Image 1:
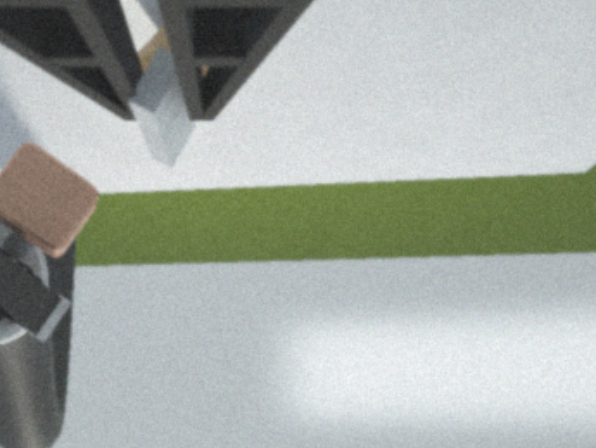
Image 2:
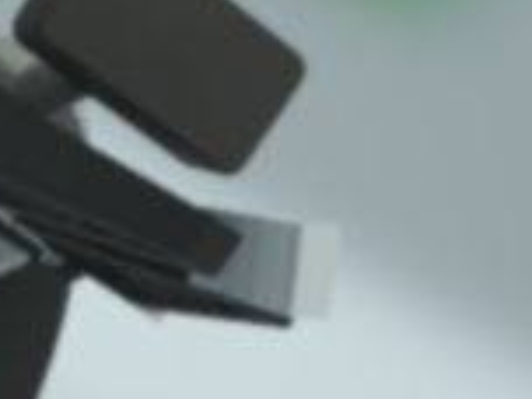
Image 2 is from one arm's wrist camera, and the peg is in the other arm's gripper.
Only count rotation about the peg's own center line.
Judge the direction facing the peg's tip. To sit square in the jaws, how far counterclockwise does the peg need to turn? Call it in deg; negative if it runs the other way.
-28
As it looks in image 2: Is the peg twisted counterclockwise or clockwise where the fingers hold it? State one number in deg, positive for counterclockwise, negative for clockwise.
28
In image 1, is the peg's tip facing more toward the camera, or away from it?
away
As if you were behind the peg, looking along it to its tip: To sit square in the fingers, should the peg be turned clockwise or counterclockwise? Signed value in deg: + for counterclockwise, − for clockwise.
28
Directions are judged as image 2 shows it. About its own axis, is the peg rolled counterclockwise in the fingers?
yes
